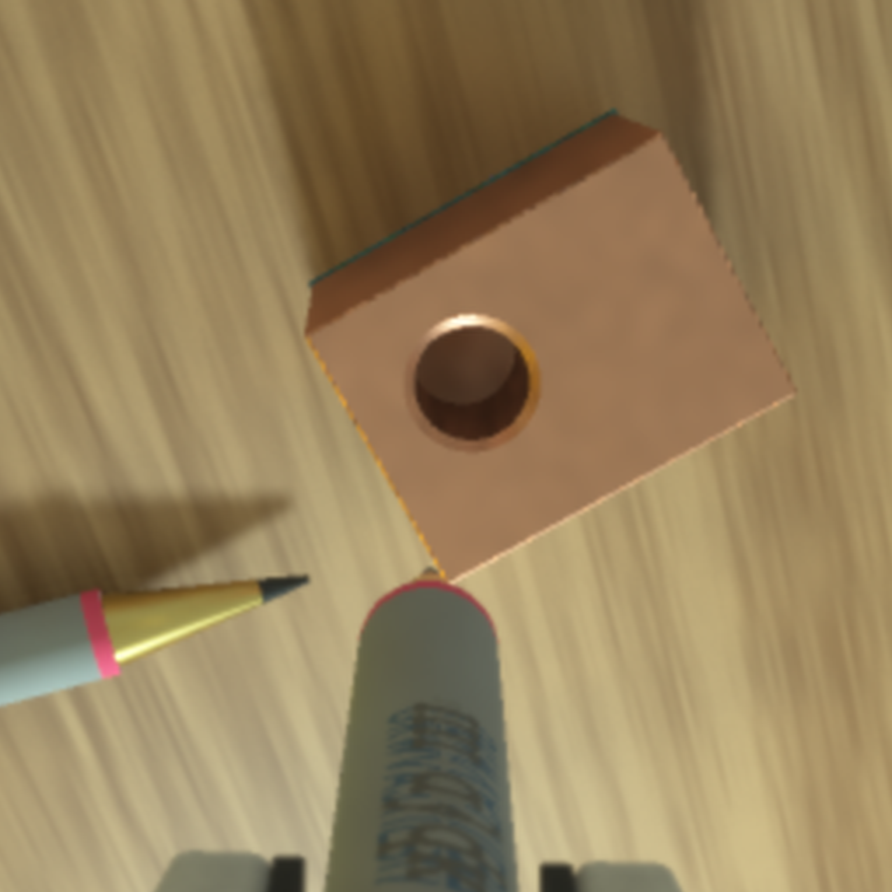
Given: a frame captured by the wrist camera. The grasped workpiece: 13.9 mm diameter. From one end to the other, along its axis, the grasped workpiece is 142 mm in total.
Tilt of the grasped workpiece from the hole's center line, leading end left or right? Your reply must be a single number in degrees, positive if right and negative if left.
2
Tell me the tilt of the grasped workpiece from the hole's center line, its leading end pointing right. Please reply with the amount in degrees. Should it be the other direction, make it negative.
2
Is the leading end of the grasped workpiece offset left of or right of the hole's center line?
Left
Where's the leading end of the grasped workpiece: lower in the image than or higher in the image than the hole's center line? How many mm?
Lower, 15.7 mm
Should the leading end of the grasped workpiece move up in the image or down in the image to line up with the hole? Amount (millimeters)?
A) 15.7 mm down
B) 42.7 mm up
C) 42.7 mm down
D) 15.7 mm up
D
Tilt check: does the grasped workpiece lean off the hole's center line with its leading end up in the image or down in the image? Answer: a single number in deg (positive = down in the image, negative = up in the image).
0
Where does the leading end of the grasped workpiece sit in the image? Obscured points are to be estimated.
(430, 573)
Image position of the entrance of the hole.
(472, 384)
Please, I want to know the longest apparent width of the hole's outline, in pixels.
117 px
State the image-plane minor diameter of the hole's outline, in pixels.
115 px
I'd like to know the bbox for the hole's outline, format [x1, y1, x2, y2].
[414, 326, 530, 441]
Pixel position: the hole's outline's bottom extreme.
(472, 442)
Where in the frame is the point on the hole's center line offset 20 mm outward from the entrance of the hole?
(480, 410)
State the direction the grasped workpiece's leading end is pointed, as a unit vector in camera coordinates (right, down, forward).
[0.01, -0.26, 0.97]
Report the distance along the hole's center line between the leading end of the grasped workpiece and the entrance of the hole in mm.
Unclear when looking along the axis: probably 29 to 59 mm. A look from the side would help.
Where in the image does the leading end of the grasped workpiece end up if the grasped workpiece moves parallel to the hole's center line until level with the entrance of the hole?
(421, 506)
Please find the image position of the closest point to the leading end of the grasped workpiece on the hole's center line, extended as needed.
(487, 435)
